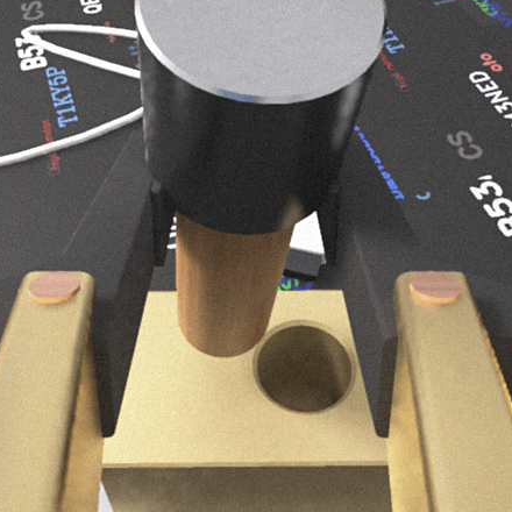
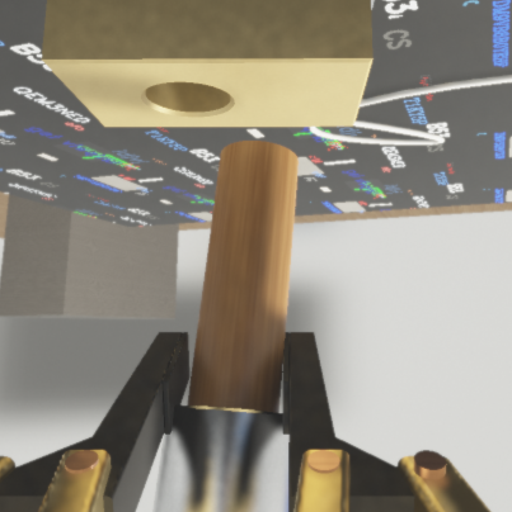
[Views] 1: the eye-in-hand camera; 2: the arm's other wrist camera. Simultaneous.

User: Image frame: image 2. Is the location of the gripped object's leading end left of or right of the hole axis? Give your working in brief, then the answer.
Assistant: Leading end at [259, 159], hole at [188, 100]
Gap along the axis ≈ 13.6 mm
Pushed straight in, it lands at [260, 108]
Its miss has a component of 71.9 px right
Scale that way ≈ 4.01 px/mm
Offset = 71.9 / 4.01 = 17.9 mm
=> right
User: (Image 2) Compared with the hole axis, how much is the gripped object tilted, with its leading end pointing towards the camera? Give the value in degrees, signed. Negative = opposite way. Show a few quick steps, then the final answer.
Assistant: If it were straight, the gripped object would be seen about 74° from end-on
It's seen about 64° from end-on
Its rear end leans 74 - 64 = 10° towards the camera, so its leading end points away from the camera
=> -10
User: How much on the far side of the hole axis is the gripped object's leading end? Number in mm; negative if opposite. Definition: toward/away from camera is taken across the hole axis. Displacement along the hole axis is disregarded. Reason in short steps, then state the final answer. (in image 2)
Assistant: Image 2: leading end at [259, 159], hole at [188, 100]
Image 1: leading end at [223, 312], hole at [304, 364]
Let g be the gap along the axis, d the offset away from image 2's camera, and s the offset to the right in image 2
s ≈ 17.9 mm
In image 2 it looks 13.2 mm out along the axis: 0.93 g + 0.37 d - 0.02 s = 13.2
In image 1 it looks 8.1 mm out along the axis: 0.48 g + 0.88 d - 0.04 s = 8.1
Solving: g = 13.5 mm, d = 2.6 mm
=> 2.6
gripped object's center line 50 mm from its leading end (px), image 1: [239, 186]
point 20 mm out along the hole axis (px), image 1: [310, 315]
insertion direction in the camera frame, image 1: [0.00, 0.69, 0.72]
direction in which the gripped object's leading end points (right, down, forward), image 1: [-0.07, 0.55, 0.83]
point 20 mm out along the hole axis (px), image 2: [185, 179]
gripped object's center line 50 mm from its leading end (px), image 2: [238, 363]
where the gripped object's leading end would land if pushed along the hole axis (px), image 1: [224, 345]
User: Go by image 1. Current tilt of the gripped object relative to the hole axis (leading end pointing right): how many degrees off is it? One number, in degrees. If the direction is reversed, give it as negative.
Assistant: -5
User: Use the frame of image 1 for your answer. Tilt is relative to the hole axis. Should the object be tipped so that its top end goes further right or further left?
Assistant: left
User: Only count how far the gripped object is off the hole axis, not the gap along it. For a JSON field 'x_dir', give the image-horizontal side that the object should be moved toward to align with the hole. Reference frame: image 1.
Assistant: right
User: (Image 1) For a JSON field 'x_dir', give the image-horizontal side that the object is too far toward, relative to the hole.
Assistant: left
